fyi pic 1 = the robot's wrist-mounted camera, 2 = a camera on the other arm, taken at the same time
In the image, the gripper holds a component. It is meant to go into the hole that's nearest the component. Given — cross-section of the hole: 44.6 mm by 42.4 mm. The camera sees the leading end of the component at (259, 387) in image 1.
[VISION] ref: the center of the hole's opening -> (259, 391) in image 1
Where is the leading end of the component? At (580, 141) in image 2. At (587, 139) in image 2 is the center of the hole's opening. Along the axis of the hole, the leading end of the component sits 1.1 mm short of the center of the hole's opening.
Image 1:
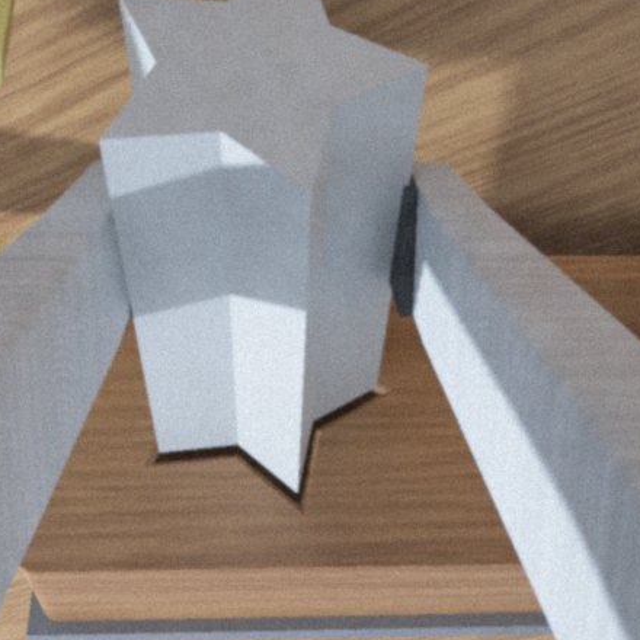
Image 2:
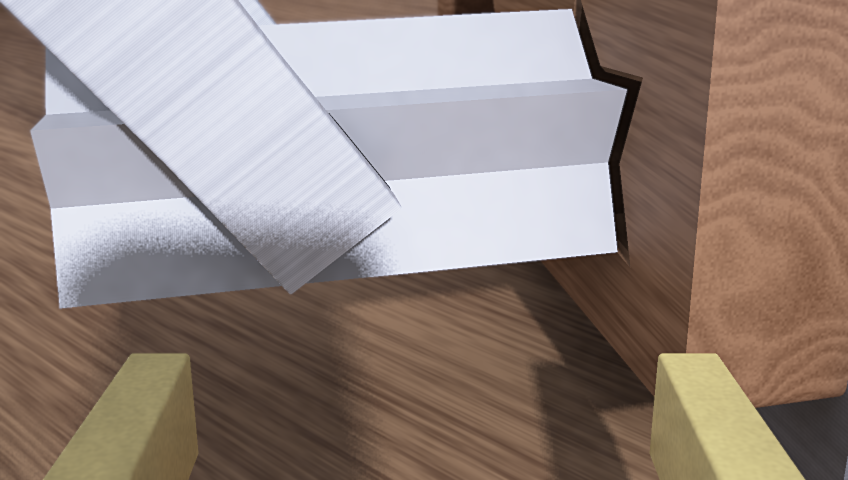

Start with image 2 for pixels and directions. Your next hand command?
It's lined up and straight, so slide it straight in.
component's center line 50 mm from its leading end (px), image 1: (256, 225)
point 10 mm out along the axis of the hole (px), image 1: (259, 364)
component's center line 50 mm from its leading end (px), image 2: (280, 165)
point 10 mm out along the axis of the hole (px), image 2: (530, 144)
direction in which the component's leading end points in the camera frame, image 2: [0.98, -0.09, 0.19]
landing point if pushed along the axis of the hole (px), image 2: (587, 141)
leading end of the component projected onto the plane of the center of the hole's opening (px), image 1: (259, 390)

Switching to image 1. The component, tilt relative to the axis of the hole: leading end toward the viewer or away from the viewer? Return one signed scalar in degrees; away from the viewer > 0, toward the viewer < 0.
0
